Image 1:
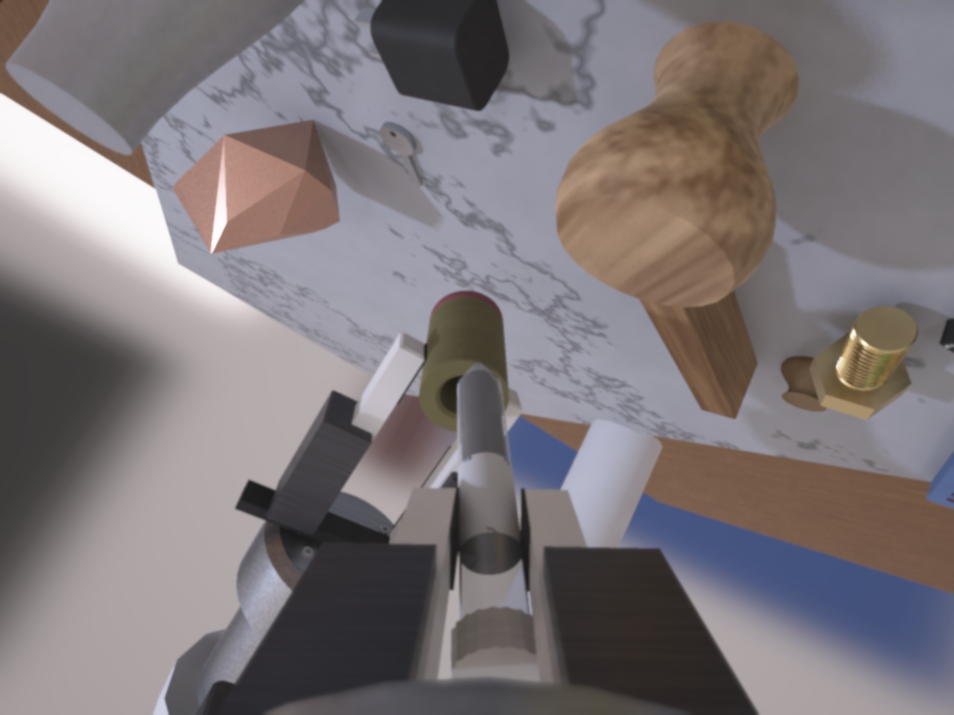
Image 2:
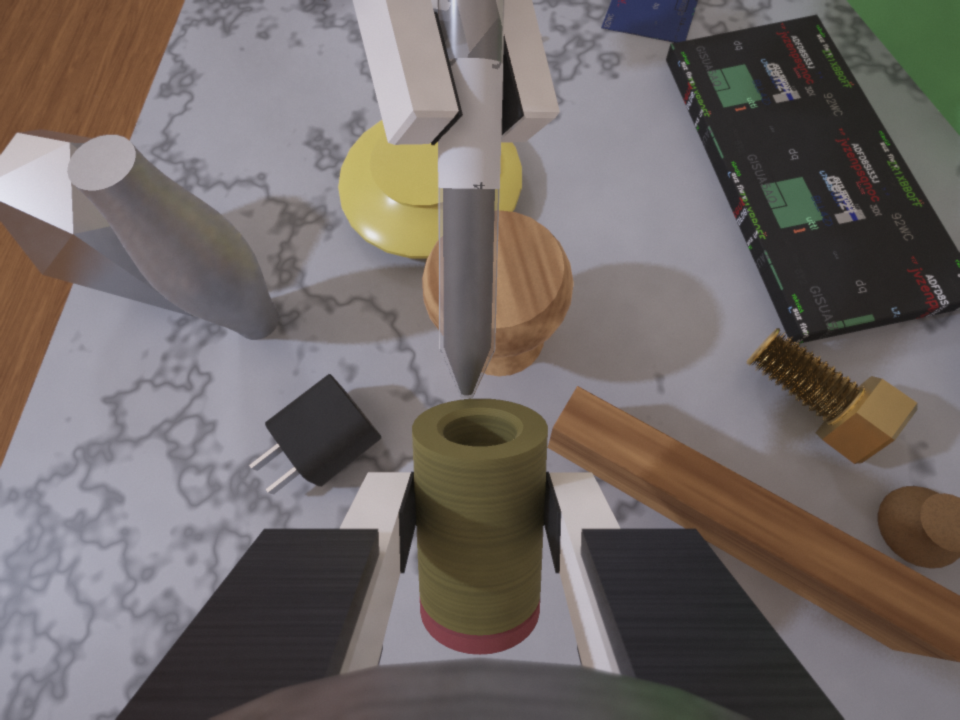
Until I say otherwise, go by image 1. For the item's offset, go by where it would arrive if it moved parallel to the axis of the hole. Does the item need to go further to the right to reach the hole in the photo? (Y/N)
N
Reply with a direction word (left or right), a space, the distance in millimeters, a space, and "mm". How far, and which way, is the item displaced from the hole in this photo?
right 4.8 mm
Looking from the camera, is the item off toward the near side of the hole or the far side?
Near side
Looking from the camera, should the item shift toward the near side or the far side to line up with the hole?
Far side
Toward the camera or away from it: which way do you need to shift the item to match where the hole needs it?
Away
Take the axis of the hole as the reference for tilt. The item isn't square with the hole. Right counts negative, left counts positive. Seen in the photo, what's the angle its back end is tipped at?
-2.0°
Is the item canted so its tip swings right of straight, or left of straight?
Left
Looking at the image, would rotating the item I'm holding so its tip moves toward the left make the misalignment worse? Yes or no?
Yes
